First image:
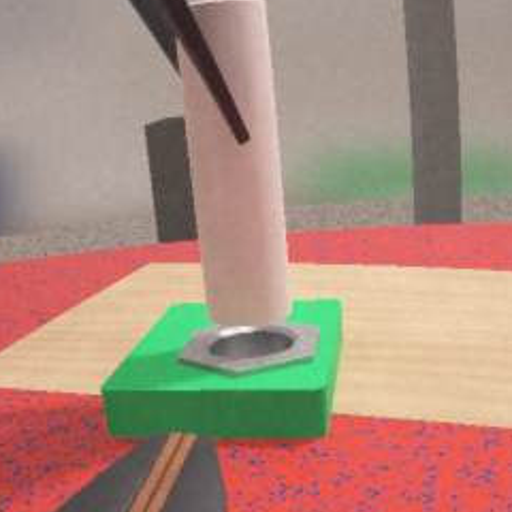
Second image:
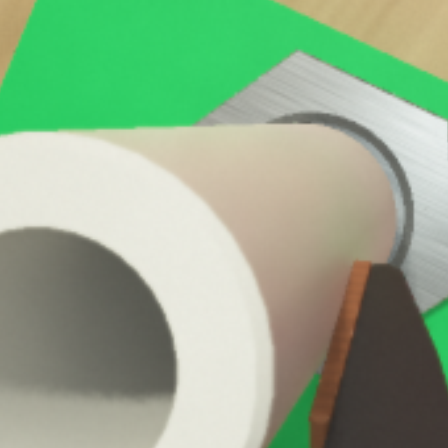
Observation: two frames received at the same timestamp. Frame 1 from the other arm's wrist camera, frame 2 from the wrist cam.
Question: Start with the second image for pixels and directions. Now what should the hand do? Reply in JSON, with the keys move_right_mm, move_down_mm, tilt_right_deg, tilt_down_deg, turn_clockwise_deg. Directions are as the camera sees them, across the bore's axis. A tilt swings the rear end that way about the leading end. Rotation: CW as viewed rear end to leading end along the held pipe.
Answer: {"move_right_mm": 0.0, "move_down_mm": 0.5, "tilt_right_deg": 0, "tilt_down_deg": 0, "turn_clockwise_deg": 0}
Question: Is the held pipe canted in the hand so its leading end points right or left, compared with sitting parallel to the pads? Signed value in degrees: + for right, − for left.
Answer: -1
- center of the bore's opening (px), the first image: x=250, y=340
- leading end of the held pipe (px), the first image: x=249, y=312
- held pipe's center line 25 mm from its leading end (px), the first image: x=243, y=253
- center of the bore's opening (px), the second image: x=310, y=215
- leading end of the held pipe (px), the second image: x=301, y=218
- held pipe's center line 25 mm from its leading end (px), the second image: x=277, y=232
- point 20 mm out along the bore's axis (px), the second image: x=294, y=225
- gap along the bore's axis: 12.1 mm
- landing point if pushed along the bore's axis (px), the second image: x=310, y=213
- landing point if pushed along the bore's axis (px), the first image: x=251, y=340
